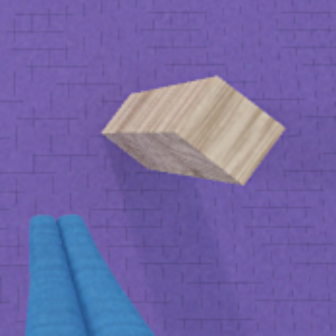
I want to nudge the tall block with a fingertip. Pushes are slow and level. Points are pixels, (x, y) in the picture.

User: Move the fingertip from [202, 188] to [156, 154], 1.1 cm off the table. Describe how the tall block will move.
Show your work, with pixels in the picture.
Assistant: In the picture, it goes mostly left.
The center of mass is at [176, 130]. Projected to the push's height, it's at [145, 131].
The push's line passes below the center of mass.
Pushing left, below the center of mass, turns it clockwise.
Answer: It slides, and turns clockwise by about 15° (seen from above).
